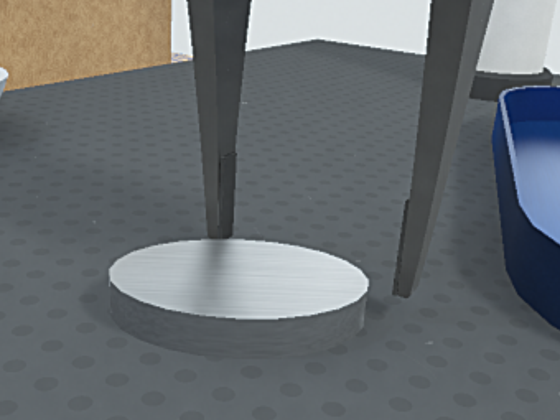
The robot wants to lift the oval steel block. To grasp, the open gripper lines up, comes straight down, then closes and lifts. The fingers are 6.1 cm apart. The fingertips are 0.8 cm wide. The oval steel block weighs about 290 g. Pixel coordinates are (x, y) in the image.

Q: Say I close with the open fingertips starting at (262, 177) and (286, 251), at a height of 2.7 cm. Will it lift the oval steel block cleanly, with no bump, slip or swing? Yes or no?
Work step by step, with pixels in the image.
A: Way in: clear.
Between the pads: nothing. They close 1.5 cm short of it.
Answer: No
